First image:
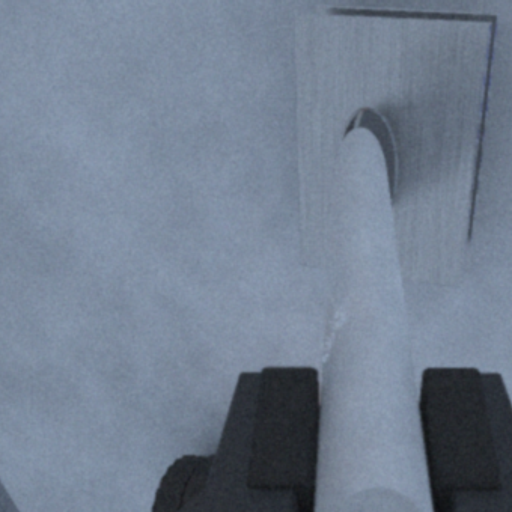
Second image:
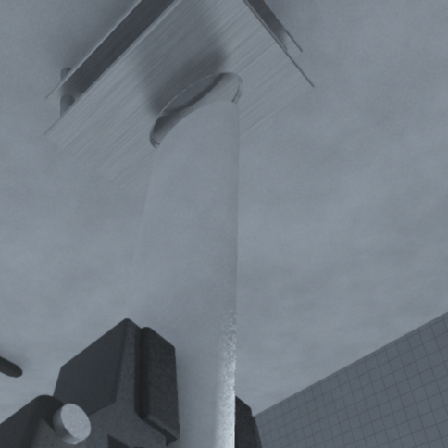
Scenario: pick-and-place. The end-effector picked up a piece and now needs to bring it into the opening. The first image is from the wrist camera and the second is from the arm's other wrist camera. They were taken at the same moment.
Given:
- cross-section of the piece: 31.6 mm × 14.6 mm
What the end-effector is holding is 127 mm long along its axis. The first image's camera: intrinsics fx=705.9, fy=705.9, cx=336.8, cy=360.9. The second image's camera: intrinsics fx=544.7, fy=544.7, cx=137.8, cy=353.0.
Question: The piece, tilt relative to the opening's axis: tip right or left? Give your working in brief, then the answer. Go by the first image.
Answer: Tip at (359, 188)
50 mm back along its center line: (362, 275)
If it were straight, that would be at (296, 268)
The difference has a component of 64.1 px right
At about 4.69 px/mm, that's 64.1 / 4.69 = 13.7 mm
Its rear end leans asin(13.7 / 50) = 16° that way, so its tip points left
So: Left

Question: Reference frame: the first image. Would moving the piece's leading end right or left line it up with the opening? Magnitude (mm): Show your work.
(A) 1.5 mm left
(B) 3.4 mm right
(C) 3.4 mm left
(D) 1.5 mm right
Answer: Tip at (359, 188), opening at (365, 173)
Gap along the axis ≈ 12.6 mm
Pushed straight in, it lands at (371, 173)
Its miss has a component of 5.4 px right
Scale that way ≈ 3.5 px/mm
Offset = 5.4 / 3.5 = 1.5 mm
So: A

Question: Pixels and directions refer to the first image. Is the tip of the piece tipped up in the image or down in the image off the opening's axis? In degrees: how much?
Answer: 1 deg up

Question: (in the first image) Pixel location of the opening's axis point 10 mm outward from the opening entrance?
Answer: (356, 184)

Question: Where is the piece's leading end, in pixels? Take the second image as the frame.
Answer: (195, 139)

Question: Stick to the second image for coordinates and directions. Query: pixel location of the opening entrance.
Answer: (194, 114)

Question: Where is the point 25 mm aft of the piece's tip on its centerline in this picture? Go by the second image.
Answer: (189, 185)

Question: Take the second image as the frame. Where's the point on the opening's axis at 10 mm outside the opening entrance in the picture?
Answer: (197, 135)

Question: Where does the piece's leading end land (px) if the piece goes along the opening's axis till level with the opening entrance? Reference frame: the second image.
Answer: (190, 111)

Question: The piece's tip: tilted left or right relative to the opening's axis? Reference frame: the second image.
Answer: Right
